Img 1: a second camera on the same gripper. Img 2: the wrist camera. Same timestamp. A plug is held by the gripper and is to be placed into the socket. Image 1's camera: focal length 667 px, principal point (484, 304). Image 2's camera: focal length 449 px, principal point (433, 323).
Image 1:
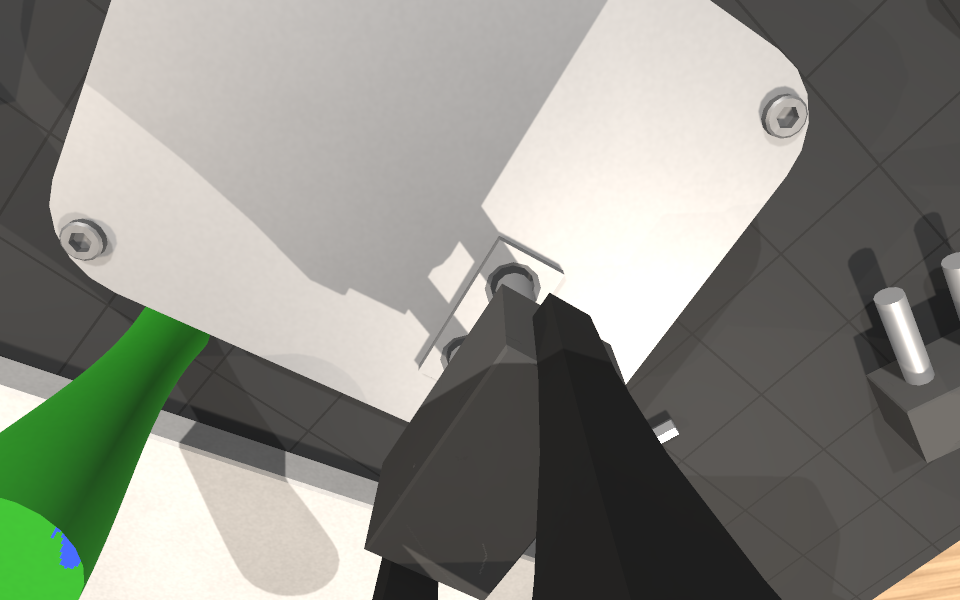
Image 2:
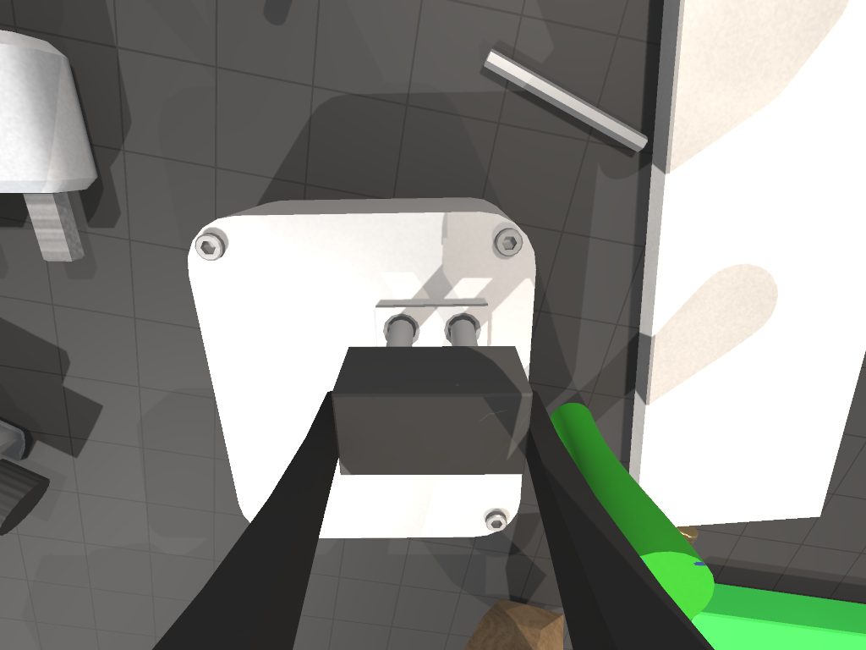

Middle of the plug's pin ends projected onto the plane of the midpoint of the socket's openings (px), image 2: (432, 330)
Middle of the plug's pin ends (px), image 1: (490, 325)
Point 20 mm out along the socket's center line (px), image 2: (431, 379)
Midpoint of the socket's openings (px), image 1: (489, 324)
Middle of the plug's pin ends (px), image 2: (432, 330)
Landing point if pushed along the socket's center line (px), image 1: (489, 324)
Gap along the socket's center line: 0.0003 m
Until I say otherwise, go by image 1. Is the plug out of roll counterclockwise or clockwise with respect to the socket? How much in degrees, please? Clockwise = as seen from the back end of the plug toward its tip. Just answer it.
1° clockwise
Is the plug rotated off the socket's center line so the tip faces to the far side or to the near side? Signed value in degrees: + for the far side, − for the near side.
1
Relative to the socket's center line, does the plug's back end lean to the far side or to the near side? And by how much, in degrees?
1° to the near side
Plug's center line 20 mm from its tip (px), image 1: (492, 408)
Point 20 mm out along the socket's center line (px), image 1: (500, 410)
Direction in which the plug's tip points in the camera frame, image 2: [0.00, -0.41, 0.91]
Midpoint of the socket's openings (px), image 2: (432, 330)
